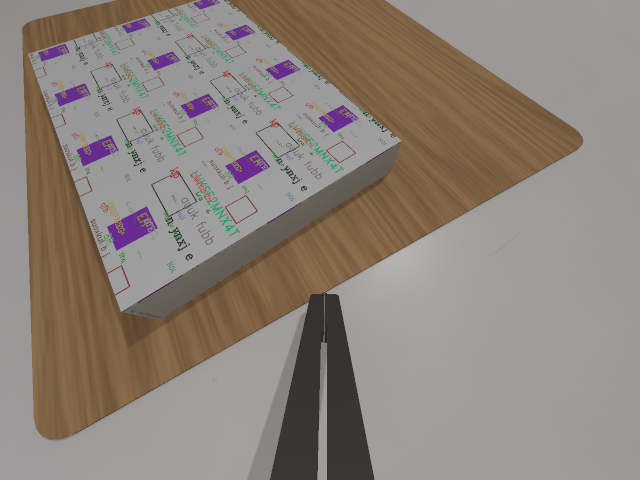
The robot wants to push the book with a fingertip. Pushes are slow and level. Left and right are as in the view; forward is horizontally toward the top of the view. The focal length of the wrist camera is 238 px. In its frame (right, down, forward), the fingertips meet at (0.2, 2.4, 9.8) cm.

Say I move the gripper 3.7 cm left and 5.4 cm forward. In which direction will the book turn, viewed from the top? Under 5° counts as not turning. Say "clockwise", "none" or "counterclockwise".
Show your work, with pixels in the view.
The push goes from (324, 298) to (251, 191).
In the view, it goes mostly up.
The center of mass is at (198, 109). Projected to the push's height, it's at (200, 113).
The push's line passes through the center of mass.
Pushing up, through the center of mass, slides it with almost no turn.
Answer: none
